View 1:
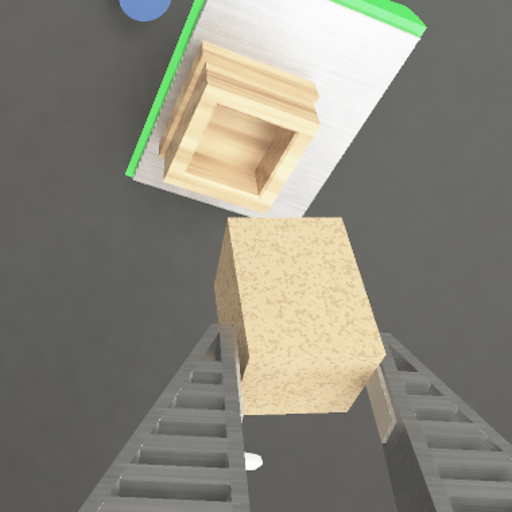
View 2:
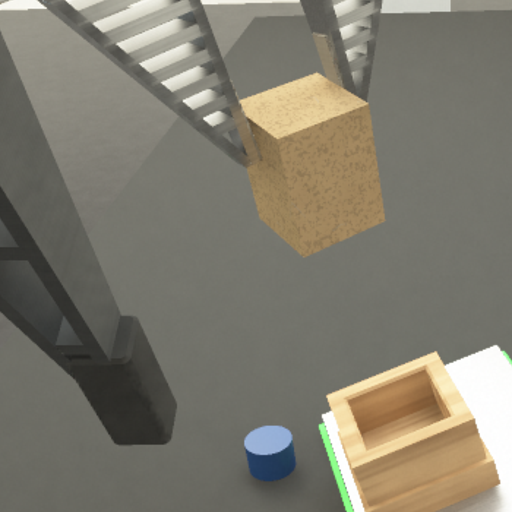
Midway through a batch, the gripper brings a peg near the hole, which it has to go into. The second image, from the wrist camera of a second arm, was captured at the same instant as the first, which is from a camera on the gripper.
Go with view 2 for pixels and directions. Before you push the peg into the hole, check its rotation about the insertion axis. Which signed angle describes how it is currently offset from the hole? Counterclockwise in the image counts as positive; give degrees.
+17.2°
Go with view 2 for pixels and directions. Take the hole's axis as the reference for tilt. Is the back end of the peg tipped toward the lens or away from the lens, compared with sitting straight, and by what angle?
Toward the lens, 7.3°
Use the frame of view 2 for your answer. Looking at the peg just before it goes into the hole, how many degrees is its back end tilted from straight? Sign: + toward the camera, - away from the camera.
+7.3°
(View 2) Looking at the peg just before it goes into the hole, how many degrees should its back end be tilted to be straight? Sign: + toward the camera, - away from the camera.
-7.3°
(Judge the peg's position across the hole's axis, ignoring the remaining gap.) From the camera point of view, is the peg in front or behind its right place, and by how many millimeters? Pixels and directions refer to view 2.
Behind, 13.6 mm
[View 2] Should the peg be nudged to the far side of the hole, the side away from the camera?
No
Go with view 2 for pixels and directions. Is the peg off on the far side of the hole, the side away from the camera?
Yes
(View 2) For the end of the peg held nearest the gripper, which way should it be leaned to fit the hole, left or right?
left
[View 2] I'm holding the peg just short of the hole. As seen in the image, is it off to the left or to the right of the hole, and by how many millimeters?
To the left, 1.8 mm
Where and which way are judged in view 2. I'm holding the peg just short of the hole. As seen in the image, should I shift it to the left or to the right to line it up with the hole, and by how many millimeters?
To the right, 1.8 mm
